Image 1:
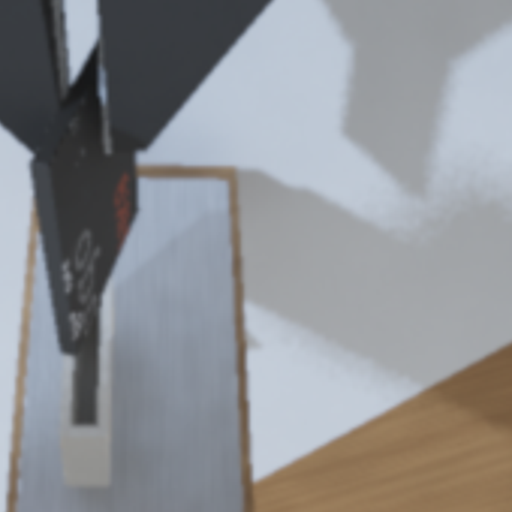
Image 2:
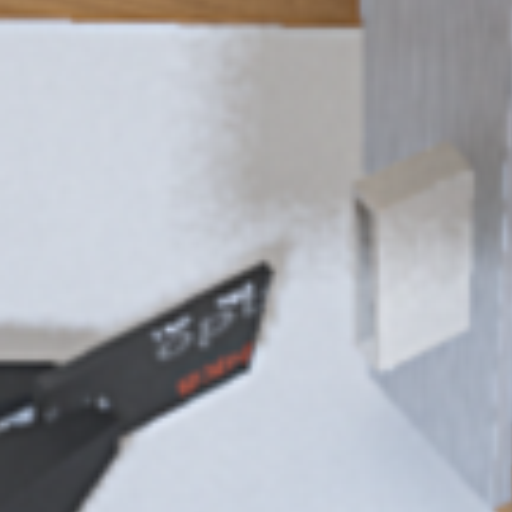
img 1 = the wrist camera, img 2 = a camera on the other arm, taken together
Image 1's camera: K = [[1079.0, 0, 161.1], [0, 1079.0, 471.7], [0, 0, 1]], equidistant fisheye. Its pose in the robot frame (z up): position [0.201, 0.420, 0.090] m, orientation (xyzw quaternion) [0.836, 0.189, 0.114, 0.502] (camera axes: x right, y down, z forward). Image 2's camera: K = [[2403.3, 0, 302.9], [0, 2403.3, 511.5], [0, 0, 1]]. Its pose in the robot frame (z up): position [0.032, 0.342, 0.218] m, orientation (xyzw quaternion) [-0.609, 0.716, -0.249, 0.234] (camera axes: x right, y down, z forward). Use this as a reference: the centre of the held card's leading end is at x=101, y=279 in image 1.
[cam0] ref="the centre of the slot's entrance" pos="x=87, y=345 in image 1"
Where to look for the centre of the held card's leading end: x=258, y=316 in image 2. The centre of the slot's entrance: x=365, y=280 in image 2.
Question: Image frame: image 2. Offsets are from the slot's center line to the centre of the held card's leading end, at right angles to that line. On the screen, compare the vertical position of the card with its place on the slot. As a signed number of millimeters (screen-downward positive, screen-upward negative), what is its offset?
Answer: -1.7 mm
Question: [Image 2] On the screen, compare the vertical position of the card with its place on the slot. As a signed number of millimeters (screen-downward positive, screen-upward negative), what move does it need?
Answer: +1.7 mm
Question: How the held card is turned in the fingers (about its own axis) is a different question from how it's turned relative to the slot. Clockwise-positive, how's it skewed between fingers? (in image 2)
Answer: +17°
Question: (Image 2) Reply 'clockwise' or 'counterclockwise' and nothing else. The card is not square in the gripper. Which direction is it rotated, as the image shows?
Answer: clockwise
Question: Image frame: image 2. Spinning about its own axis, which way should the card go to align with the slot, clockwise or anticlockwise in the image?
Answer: It should go anticlockwise.
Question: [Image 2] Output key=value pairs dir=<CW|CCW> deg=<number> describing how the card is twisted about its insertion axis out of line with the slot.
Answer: dir=CW deg=17
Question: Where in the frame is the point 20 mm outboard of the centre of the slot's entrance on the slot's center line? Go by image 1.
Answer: x=82, y=249
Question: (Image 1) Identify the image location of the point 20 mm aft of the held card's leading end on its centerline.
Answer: x=90, y=165
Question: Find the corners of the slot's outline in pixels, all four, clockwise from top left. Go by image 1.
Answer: x=78, y=271, x=103, y=271, x=97, y=426, x=70, y=426
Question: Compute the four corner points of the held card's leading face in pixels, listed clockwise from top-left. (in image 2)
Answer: x=265, y=259, x=275, y=272, x=251, y=370, x=242, y=358
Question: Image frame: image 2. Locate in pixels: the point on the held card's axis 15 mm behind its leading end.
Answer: x=155, y=370
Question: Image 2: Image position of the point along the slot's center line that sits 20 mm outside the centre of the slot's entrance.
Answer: x=227, y=346
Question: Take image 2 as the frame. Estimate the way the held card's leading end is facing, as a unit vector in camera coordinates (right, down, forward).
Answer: [0.82, -0.46, 0.35]
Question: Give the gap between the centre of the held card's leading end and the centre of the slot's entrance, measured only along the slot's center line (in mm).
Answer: 14.3
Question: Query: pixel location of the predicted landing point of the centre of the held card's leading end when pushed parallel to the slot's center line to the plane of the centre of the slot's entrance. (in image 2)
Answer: x=355, y=270
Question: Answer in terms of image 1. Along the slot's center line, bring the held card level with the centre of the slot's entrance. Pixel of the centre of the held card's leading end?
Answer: x=103, y=345
